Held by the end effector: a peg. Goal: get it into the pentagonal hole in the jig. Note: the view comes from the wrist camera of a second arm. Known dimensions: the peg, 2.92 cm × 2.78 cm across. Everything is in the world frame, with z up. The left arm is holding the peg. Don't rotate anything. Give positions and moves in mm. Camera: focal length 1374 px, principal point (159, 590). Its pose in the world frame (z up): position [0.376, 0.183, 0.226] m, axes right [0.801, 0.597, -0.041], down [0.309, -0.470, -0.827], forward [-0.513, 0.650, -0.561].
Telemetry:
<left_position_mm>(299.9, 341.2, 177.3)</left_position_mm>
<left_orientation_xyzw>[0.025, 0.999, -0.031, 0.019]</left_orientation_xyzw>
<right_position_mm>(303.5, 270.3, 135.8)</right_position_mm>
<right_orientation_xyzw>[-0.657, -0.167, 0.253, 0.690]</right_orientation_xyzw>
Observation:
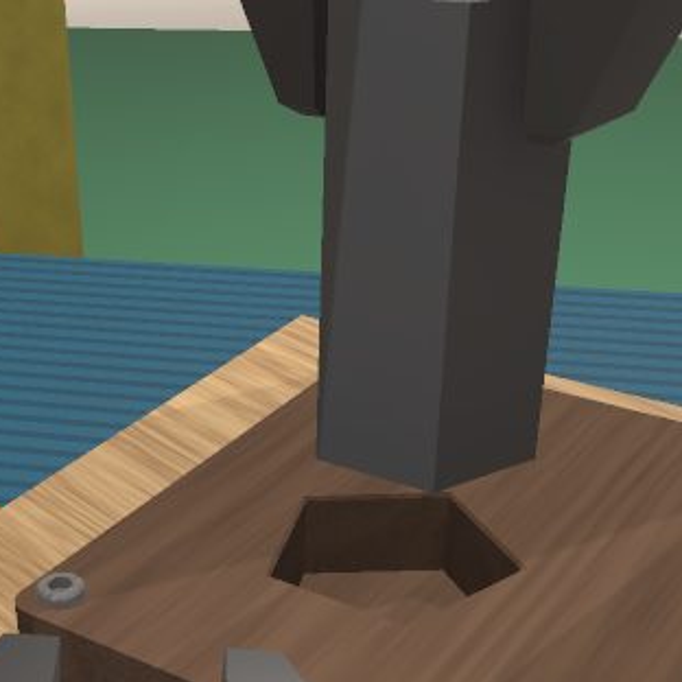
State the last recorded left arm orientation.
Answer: [0.025, 0.999, -0.031, 0.019]

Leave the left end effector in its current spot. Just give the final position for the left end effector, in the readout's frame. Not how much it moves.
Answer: (299.9, 341.2, 177.3)

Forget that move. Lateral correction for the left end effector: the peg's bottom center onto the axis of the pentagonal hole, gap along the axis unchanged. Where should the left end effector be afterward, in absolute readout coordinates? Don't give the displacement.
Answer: (299.7, 334.2, 177.3)
